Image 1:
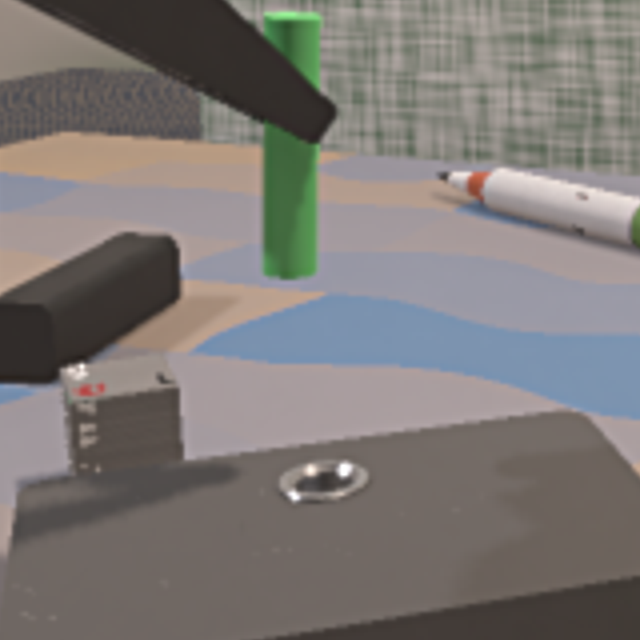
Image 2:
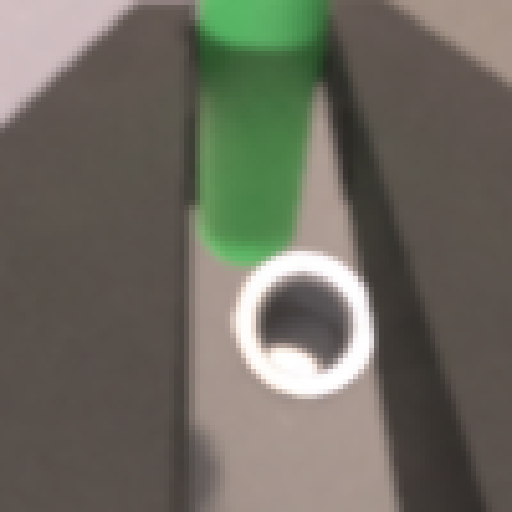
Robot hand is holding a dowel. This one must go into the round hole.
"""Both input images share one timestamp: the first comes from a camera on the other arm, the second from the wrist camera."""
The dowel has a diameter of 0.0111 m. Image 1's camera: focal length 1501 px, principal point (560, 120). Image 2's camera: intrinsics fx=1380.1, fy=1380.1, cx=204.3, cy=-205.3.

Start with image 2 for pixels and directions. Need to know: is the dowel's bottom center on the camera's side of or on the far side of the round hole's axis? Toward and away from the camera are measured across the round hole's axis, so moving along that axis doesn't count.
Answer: camera's side

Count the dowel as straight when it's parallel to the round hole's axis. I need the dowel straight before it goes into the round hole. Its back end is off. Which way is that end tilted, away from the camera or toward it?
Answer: Away from the camera.

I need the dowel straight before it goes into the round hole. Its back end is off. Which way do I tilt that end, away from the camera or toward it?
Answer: Toward the camera.

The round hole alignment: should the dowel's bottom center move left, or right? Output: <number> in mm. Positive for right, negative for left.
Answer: 7.9

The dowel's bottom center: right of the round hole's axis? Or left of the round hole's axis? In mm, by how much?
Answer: left, 7.9 mm

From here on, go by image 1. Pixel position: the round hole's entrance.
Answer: (323, 478)

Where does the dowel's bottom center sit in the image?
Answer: (289, 271)

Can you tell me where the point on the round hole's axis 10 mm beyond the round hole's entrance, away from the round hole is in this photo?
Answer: (320, 432)

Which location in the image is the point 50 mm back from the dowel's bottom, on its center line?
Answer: (292, 27)

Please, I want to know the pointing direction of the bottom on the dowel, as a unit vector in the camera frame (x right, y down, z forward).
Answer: [-0.04, 0.98, 0.17]

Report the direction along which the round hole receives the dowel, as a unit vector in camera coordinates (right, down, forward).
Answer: [0.03, 0.98, 0.18]

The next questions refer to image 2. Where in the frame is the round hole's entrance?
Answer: (304, 322)

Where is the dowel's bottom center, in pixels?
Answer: (247, 216)

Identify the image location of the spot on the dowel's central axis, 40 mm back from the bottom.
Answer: (263, 16)

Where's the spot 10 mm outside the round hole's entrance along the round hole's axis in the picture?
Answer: (308, 297)

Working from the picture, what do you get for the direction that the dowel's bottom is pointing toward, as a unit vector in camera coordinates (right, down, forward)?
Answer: [-0.01, 0.66, 0.75]

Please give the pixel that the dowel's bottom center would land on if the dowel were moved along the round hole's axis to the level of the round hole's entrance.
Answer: (243, 335)

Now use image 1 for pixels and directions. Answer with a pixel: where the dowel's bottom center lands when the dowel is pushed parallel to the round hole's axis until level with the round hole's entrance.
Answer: (301, 466)

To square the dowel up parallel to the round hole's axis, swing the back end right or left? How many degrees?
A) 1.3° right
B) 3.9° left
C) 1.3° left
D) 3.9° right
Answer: B
